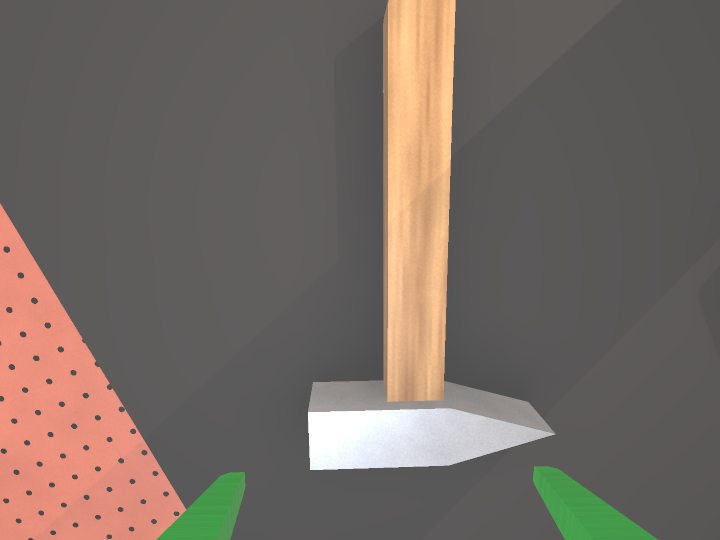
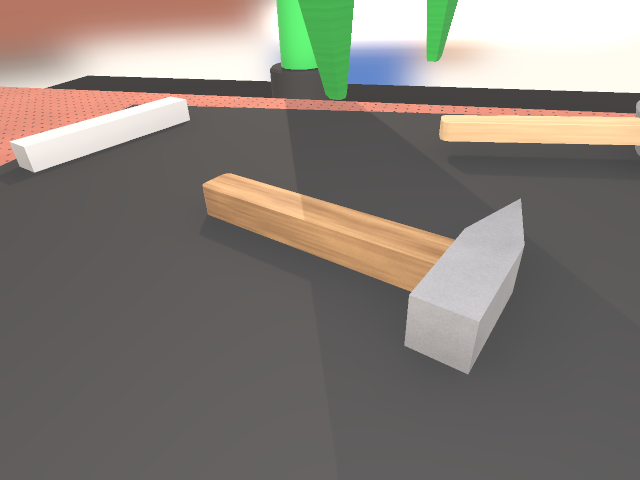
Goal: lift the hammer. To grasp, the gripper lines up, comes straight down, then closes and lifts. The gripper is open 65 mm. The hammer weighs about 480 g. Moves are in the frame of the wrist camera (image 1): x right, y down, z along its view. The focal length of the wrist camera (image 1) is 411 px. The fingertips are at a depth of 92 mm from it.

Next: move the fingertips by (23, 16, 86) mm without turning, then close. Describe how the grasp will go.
A finger hits the hammer on the way in.

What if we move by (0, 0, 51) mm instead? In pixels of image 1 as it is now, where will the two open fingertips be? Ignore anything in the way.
(286, 404) and (472, 402)

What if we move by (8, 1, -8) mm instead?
(274, 503) and (588, 496)

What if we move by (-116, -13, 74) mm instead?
(7, 353) and (171, 352)

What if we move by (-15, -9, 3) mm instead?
(181, 435) and (463, 431)

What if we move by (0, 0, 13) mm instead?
(259, 454) and (512, 449)

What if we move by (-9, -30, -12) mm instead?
(179, 358) and (514, 354)

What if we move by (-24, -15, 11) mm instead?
(161, 397) and (422, 393)
